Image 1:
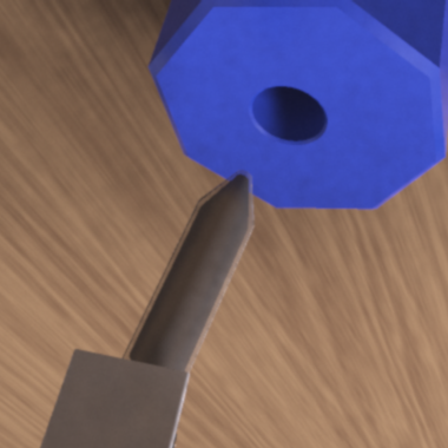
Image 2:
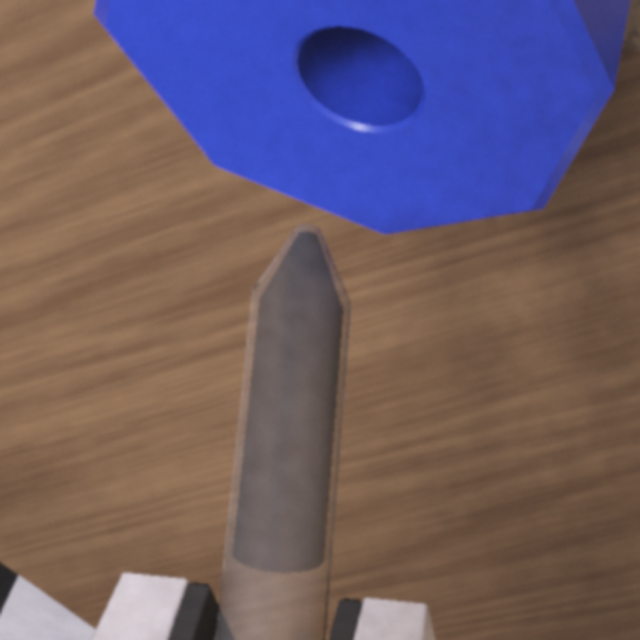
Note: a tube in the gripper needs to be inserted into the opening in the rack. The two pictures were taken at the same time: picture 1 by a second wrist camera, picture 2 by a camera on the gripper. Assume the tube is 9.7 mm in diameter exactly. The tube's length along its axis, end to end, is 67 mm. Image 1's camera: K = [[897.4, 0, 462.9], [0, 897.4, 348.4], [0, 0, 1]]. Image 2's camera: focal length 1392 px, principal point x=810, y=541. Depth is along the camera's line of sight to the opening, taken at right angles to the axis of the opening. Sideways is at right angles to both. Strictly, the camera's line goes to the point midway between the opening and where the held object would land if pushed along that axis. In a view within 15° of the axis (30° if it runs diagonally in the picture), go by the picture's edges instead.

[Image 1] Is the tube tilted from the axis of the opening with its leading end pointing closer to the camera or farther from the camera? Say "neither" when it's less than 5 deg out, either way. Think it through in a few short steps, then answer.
If it were straight, the tube would be seen about 49° from end-on
It's seen about 57° from end-on
Its back end leans 57 - 49 = 8° farther from the camera, so its leading end points closer to the camera
Answer: Closer
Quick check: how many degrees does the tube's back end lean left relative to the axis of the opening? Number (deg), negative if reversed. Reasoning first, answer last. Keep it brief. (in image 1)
Leading end at x=244, y=174
30 mm back along its center line: x=175, y=323
If it were straight, that would be at x=209, y=320
The difference has a component of 33.0 px left
At about 6.85 px/mm, that's 33.0 / 6.85 = 4.8 mm
Its back end leans asin(4.8 / 30) = 9° that way, so its leading end points right
Answer: 9
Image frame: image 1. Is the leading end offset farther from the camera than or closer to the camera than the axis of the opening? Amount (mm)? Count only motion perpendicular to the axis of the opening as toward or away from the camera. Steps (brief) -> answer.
Image 1: leading end at x=244, y=174, opening at x=288, y=116
Image 2: leading end at x=308, y=230, opening at x=359, y=81
Let g be the gap along the axis, d the offset away from image 1's camera, and s the offset to the right in image 1
s ≈ -5.0 mm
In image 1 it looks 11.2 mm out along the axis: 0.7 g + 0.71 d + 0.01 s = 11.2
In image 2 it looks 16.4 mm out along the axis: 0.69 g - 0.27 d - 0.68 s = 16.4
Solving: g = 18.1 mm, d = -2.0 mm
Answer: 2.0 mm closer
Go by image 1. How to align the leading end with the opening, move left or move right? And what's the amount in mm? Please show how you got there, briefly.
Leading end at x=244, y=174, opening at x=288, y=116
Gap along the axis ≈ 18.1 mm
Pushed straight in, it lands at x=262, y=100
Its miss has a component of 28.7 px left
Scale that way ≈ 5.7 px/mm
Offset = 28.7 / 5.7 = 5.0 mm
Answer: 5.0 mm right
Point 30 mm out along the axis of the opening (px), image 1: x=260, y=243
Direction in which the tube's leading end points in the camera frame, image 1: [0.24, -0.85, 0.47]
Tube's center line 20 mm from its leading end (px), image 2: x=293, y=396
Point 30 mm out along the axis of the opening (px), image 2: x=291, y=283
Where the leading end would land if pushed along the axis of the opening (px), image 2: x=347, y=114
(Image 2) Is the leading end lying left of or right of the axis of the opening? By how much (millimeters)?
0.0 mm
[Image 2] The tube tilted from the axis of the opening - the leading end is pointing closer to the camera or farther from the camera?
Closer
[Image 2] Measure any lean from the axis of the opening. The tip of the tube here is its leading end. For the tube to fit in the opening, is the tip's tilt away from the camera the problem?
No
